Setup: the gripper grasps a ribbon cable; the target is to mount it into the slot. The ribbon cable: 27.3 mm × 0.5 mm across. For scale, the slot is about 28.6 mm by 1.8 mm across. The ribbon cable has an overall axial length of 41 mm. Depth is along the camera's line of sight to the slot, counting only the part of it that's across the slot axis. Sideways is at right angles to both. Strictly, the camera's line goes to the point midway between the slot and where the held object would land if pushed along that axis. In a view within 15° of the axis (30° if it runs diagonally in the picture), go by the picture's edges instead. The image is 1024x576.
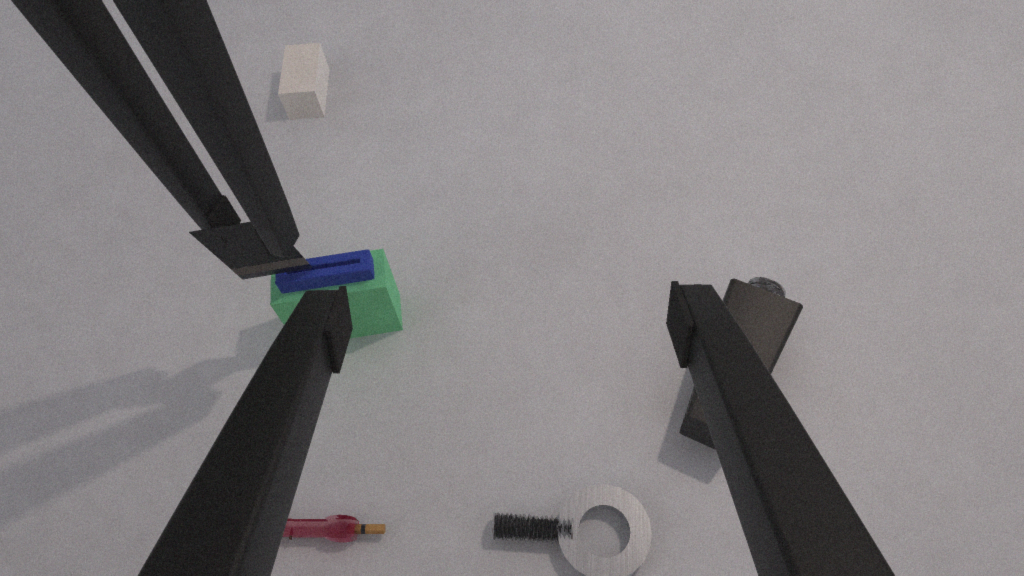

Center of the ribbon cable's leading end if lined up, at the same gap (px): (321, 264)
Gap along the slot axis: 1.0 mm
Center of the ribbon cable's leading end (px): (277, 273)
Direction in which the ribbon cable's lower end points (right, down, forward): [0.09, 0.37, 0.93]
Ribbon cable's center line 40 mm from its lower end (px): (230, 226)
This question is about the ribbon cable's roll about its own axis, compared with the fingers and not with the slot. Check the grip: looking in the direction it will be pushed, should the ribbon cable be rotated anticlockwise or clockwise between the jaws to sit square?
It should be rotated clockwise between the jaws.
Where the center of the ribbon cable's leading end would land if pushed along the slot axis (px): (278, 274)
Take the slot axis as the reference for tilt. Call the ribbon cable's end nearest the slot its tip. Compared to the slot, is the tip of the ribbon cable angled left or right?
Right.
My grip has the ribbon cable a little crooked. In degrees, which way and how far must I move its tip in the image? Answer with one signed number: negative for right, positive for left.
7°
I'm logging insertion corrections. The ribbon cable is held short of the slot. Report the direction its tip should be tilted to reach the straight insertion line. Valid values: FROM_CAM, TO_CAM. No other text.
TO_CAM
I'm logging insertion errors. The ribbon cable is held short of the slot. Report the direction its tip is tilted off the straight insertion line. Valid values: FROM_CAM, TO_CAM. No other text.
FROM_CAM
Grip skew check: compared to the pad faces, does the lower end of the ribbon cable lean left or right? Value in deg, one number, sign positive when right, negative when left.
-1
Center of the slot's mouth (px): (322, 266)
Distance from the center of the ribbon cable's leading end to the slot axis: 17.0 mm
